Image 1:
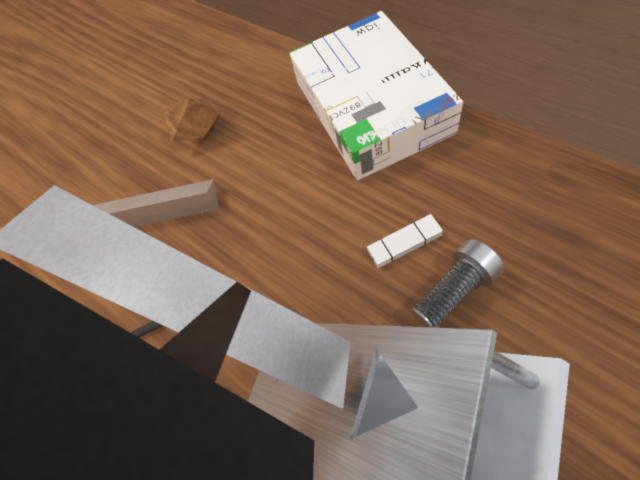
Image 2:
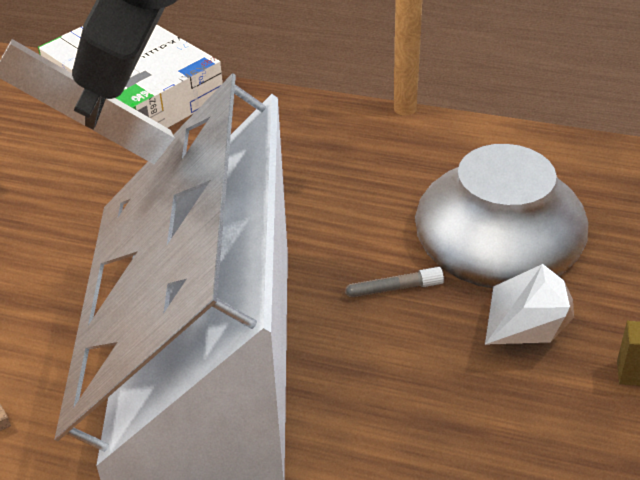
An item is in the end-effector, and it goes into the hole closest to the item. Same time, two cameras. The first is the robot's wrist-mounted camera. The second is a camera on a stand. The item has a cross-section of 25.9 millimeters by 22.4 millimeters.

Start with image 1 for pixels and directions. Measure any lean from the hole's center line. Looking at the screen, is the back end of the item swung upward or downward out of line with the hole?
upward

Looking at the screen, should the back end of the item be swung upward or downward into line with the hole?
downward

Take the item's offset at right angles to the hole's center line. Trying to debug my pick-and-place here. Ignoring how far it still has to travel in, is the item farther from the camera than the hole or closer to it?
Farther

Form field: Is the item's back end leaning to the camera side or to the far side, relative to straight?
The back end leans 6° to the far side.

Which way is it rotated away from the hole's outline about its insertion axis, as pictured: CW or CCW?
CW

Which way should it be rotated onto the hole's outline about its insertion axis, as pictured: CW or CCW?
CCW
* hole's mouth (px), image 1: [379, 396]
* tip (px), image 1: [334, 380]
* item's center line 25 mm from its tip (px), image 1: [275, 352]
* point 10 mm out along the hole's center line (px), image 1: [356, 387]
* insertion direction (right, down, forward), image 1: [0.79, 0.47, 0.39]
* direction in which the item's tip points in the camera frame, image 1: [0.82, 0.50, 0.29]
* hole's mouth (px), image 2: [192, 134]
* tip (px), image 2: [166, 144]
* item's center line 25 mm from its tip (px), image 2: [131, 124]
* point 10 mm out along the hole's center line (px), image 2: [179, 126]
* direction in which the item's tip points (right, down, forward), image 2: [0.81, 0.46, 0.35]
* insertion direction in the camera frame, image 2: [0.75, 0.48, 0.45]
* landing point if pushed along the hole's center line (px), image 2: [176, 150]
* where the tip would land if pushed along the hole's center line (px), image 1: [351, 387]
